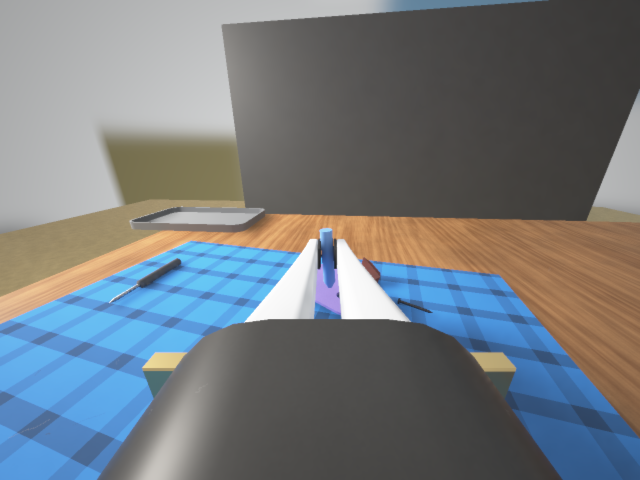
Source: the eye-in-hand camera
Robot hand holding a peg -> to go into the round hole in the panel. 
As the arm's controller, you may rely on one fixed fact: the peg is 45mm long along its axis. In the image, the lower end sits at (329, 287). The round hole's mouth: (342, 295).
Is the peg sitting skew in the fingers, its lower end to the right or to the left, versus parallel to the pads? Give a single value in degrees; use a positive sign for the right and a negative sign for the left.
4
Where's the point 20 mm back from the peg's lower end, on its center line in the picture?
(328, 262)
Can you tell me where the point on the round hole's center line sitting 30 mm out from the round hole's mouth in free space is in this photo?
(343, 259)
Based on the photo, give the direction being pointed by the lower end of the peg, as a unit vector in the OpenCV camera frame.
[0.07, 0.94, 0.32]
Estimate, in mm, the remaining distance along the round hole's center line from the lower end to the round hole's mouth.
7.8 mm
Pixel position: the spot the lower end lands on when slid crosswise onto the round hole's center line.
(342, 286)
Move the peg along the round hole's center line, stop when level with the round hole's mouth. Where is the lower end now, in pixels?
(329, 295)
